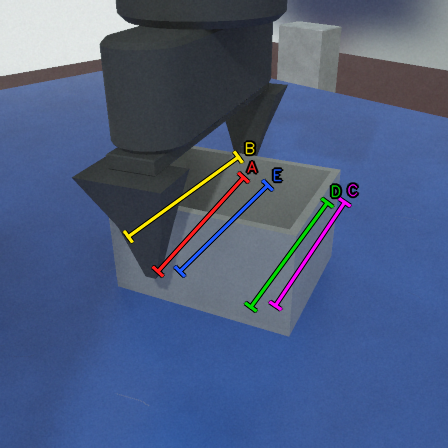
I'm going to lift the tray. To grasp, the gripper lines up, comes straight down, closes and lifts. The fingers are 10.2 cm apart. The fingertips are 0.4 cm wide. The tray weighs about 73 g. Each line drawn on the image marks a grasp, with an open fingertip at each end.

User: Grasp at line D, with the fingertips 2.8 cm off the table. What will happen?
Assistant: It's held firmly, and lifts cleanly.
